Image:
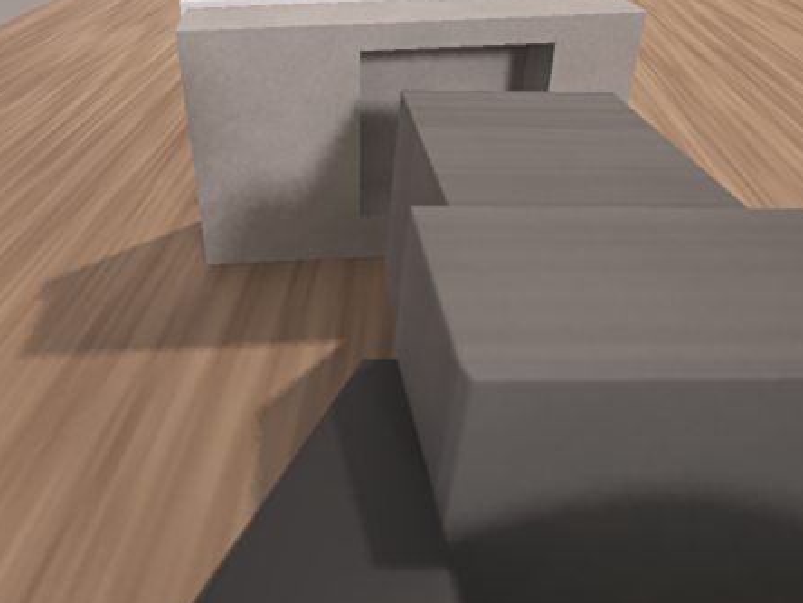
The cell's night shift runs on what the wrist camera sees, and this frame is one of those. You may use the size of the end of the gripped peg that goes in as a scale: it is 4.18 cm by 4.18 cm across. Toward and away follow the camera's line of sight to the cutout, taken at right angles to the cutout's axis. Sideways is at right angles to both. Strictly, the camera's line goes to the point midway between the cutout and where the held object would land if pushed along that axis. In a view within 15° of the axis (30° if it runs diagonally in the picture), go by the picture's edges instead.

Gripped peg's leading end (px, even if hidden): (489, 182)
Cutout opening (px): (451, 135)
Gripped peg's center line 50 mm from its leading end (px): (583, 352)
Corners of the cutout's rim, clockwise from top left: (360, 50), (555, 42), (530, 209), (359, 217)
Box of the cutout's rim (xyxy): [359, 42, 555, 217]
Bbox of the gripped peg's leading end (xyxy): [388, 93, 603, 258]
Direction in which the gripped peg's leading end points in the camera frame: [-0.04, -0.48, 0.87]
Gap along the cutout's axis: 19.1 mm
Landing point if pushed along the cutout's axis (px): (467, 142)
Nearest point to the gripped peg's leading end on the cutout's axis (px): (471, 174)
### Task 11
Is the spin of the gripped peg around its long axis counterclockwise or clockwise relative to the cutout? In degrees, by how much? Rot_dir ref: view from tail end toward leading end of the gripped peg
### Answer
Clockwise, 3 deg
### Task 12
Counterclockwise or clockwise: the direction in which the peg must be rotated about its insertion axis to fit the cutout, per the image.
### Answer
counterclockwise
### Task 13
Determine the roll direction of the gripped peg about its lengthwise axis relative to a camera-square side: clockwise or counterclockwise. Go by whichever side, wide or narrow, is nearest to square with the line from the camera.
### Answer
Clockwise
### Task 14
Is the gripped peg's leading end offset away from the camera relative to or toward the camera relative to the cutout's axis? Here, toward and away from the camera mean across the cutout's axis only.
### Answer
Away
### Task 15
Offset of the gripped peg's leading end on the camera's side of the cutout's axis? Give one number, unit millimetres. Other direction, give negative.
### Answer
-3.6
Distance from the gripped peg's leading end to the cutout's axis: 4.5 mm
